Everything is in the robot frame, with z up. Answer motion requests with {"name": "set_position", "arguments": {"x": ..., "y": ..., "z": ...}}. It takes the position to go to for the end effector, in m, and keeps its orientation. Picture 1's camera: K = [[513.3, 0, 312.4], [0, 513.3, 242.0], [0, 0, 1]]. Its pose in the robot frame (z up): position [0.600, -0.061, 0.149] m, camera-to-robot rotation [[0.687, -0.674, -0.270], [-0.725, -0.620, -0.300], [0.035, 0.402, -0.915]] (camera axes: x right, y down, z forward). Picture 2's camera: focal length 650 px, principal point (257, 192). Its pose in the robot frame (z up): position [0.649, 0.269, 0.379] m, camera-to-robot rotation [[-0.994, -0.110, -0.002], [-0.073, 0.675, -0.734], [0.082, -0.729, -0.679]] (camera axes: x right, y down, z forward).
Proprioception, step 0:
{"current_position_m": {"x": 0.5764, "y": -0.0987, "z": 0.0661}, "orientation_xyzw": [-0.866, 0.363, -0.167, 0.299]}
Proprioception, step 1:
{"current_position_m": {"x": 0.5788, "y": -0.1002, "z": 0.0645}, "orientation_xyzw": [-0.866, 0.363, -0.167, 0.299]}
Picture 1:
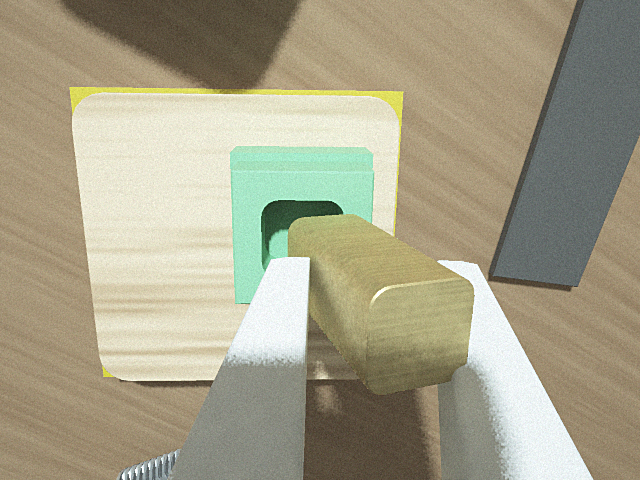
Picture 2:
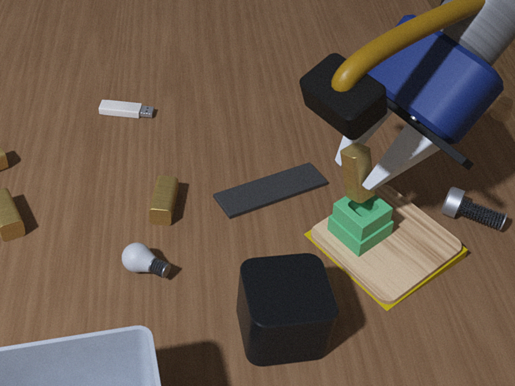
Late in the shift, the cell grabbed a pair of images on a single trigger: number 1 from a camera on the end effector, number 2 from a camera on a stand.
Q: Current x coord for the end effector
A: 0.5788
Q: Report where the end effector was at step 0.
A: {"x": 0.5764, "y": -0.0987, "z": 0.0661}
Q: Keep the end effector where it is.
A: {"name": "set_position", "arguments": {"x": 0.5788, "y": -0.1002, "z": 0.0645}}
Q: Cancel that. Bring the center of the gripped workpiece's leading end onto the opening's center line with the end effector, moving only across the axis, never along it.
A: {"name": "set_position", "arguments": {"x": 0.5762, "y": -0.0957, "z": 0.0644}}
